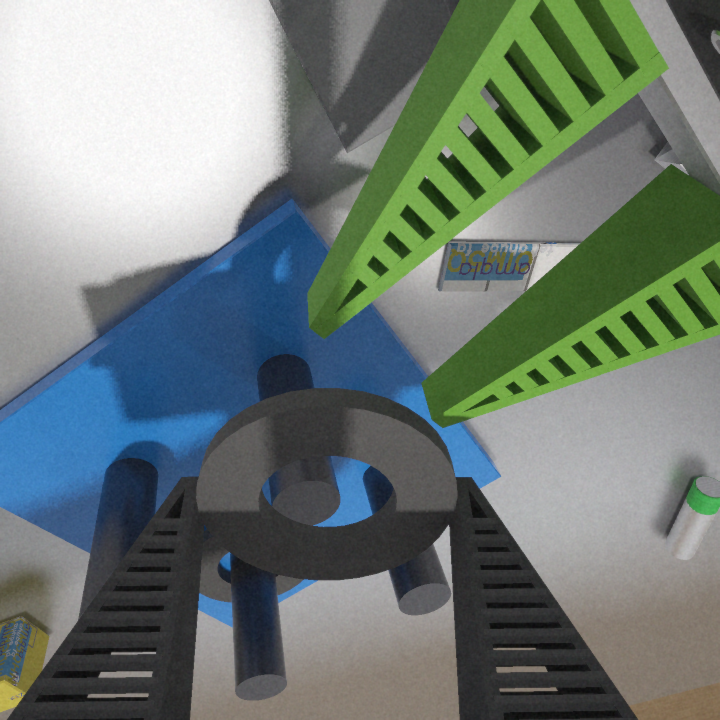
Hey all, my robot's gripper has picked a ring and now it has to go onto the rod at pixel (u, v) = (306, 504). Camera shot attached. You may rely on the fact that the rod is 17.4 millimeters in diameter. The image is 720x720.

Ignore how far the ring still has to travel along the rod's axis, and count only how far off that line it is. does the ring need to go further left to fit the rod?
yes
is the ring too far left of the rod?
no
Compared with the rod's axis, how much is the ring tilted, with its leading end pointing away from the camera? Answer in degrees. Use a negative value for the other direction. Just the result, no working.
1.6
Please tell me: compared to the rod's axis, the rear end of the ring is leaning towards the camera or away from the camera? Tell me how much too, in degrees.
1.6° towards
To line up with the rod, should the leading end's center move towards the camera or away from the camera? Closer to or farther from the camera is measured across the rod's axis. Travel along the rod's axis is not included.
Away
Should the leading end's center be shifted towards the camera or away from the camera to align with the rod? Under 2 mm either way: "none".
Away
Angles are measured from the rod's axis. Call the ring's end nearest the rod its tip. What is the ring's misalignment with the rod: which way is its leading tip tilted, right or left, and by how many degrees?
Right, 9.9 degrees
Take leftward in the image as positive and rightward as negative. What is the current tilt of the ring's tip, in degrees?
-9.9°
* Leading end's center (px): (328, 484)
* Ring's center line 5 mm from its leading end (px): (327, 503)
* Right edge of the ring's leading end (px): (452, 473)
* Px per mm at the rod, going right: 4.0
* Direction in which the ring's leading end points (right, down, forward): [-0.03, -0.59, 0.81]
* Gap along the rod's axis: 15.7 mm
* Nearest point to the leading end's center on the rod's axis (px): (316, 558)
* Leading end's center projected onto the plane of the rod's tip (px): (316, 431)
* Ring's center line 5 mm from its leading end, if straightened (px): (332, 503)
